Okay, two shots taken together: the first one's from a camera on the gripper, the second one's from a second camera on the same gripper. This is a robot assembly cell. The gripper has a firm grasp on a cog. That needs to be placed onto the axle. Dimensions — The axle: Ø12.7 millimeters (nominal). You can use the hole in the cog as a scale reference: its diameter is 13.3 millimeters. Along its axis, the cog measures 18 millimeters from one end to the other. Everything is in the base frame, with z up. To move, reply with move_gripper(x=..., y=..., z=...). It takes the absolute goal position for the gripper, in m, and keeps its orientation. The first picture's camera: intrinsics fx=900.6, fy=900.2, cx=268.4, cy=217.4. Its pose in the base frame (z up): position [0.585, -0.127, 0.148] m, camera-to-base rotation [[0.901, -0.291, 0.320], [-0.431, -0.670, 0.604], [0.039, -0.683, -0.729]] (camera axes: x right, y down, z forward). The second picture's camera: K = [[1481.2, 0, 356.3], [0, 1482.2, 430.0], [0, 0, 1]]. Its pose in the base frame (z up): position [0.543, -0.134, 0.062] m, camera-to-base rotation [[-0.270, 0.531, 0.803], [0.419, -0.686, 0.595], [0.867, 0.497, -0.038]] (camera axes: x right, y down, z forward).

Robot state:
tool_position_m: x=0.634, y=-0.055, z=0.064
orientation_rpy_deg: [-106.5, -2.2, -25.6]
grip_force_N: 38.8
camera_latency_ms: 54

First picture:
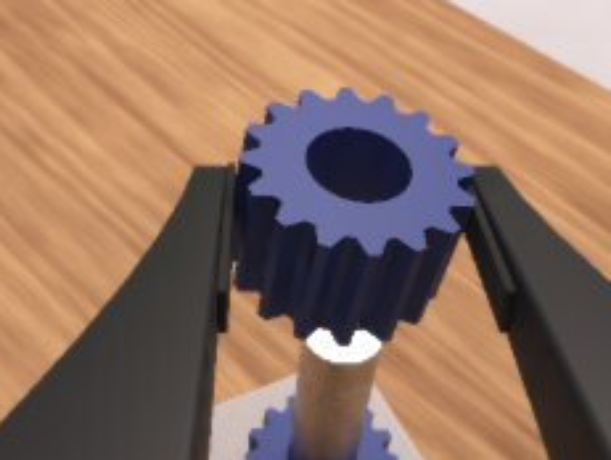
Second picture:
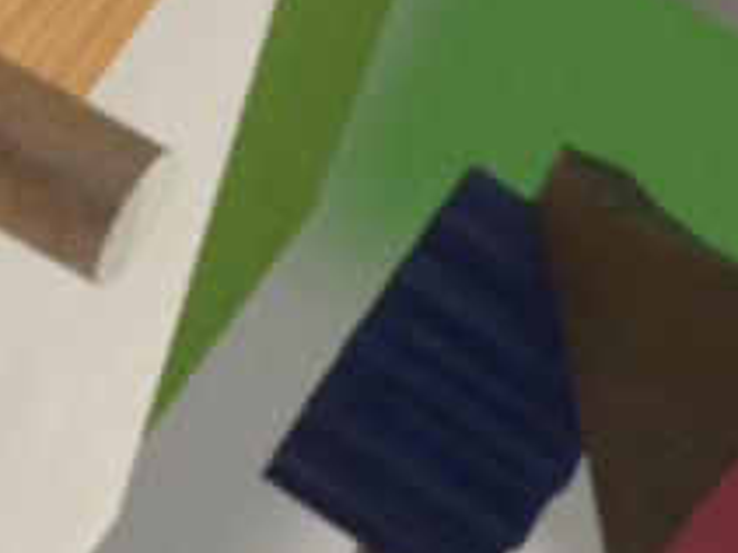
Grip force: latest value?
38.8 N

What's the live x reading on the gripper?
0.634

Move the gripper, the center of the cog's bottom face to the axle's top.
move_gripper(x=0.639, y=-0.054, z=0.043)
